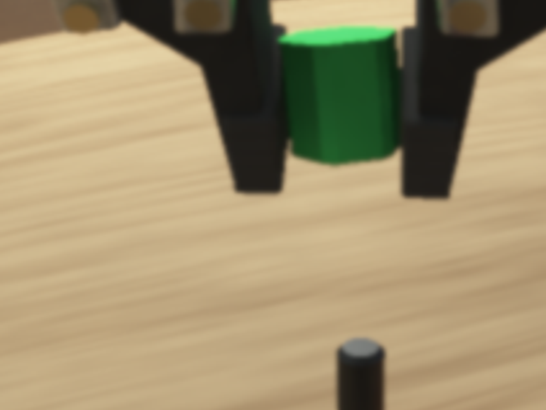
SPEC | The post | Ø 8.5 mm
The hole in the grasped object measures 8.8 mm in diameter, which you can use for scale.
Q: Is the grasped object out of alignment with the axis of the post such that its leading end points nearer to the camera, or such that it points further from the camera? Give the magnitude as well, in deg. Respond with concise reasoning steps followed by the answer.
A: If it were straight, the grasped object would be seen about 73° from end-on
It's seen about 74° from end-on
Its tail end leans 74 - 73 = 1° further from the camera, so its leading end points nearer to the camera
Answer: Nearer, 1°
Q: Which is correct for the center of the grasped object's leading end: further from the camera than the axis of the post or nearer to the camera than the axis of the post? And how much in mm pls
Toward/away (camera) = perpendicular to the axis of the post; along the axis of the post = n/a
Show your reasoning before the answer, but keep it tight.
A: Leading end at (347, 149), post at (360, 346)
Gap along the axis ≈ 35.7 mm
Pushed straight on, it lands at (352, 356)
Its miss has a component of 9.4 px nearer to the camera
Scale that way ≈ 3.02 px/mm
Offset = 9.4 / 3.02 = 3.1 mm
Answer: Nearer, 3.1 mm
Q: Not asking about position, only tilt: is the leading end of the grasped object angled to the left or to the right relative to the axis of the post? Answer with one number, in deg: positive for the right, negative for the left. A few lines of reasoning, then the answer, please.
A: Leading end at (347, 149)
10 mm back along its center line: (342, 84)
If it were straight, that would be at (345, 84)
The difference has a component of 2.6 px to the left
At about 6.85 px/mm, that's 2.6 / 6.85 = 0.4 mm
Its tail end leans asin(0.4 / 10) = 2° that way, so its leading end points to the right
Answer: +2
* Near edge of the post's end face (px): (360, 356)
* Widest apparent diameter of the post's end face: 36 px
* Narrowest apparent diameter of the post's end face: 18 px
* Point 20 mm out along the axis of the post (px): (359, 237)
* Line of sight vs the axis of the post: 60°
